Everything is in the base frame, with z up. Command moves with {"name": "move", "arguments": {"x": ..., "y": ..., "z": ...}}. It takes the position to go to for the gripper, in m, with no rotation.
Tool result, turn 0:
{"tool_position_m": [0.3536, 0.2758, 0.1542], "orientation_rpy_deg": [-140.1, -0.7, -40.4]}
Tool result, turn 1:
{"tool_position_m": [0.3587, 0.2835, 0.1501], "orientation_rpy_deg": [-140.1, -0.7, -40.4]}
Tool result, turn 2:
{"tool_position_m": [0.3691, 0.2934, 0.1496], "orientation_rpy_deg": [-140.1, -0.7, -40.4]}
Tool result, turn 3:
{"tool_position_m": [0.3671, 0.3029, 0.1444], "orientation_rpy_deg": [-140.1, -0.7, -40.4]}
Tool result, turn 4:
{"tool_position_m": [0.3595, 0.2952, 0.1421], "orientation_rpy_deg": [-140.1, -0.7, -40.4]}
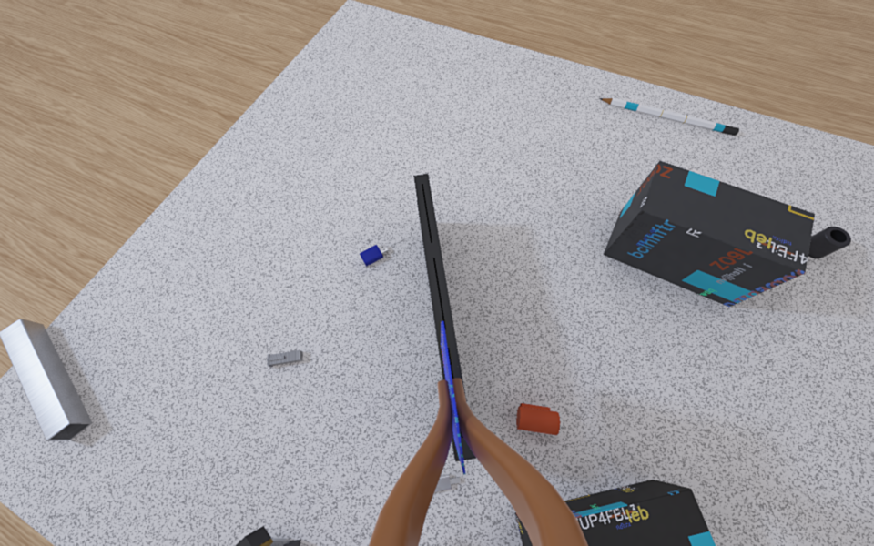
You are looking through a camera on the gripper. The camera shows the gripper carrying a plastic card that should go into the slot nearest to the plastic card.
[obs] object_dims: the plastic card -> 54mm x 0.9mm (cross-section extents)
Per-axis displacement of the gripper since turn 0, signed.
[0.0059, 0.0194, -0.0121]

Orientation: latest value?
[-140.1, -0.7, -40.4]

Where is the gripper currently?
[0.3595, 0.2952, 0.1421]
